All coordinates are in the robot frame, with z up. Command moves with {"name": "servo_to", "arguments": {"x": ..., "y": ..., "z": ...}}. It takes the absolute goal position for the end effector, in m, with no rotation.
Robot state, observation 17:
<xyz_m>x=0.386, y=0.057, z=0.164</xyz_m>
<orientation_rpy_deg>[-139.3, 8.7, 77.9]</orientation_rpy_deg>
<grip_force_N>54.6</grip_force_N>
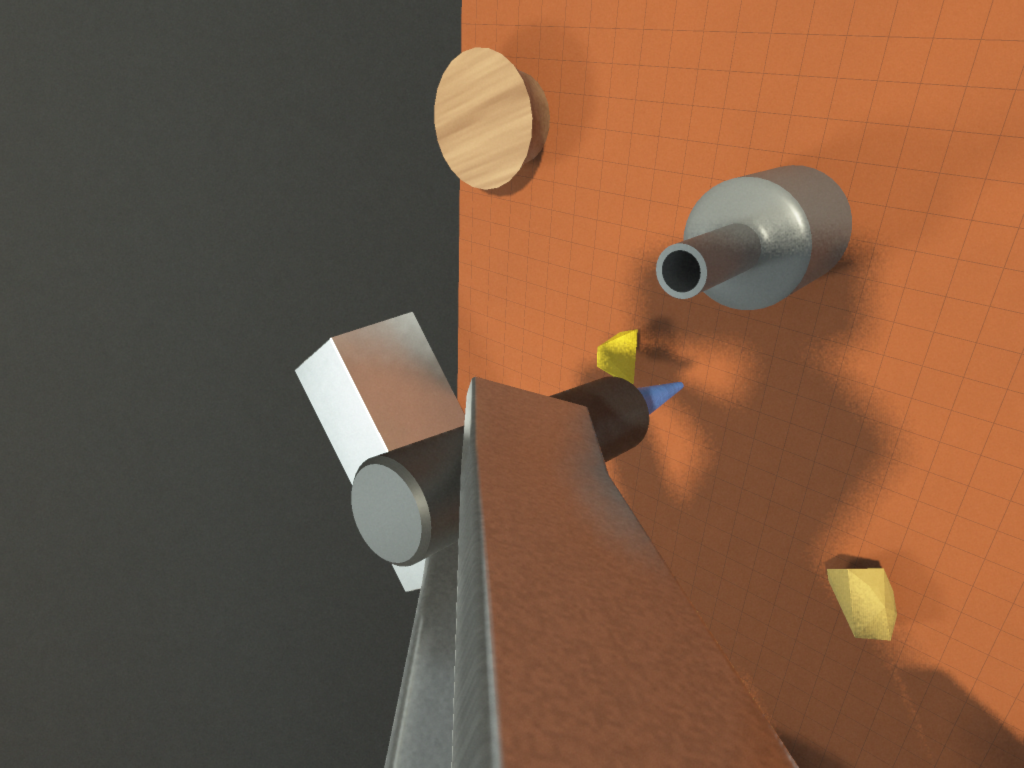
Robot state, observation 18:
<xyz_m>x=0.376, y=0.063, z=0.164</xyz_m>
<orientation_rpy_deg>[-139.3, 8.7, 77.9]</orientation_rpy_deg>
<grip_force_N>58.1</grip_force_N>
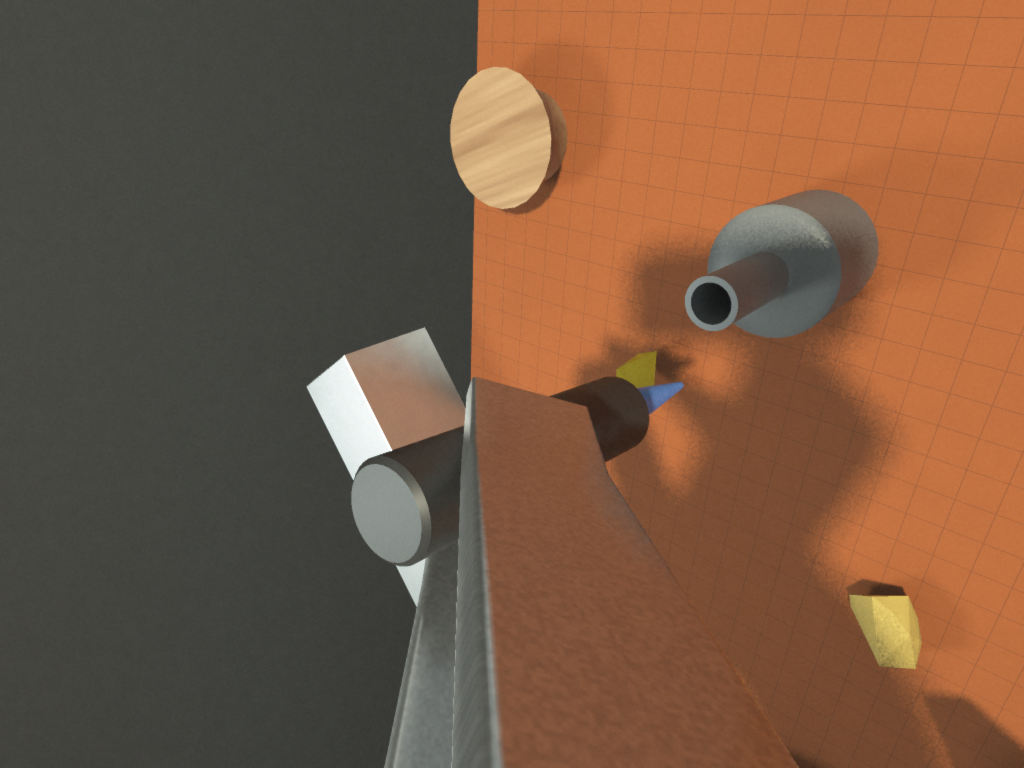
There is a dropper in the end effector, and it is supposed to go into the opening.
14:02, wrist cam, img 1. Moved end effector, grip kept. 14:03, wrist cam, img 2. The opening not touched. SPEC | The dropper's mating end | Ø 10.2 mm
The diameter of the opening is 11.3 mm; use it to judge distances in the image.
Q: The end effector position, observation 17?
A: x=0.386, y=0.057, z=0.164
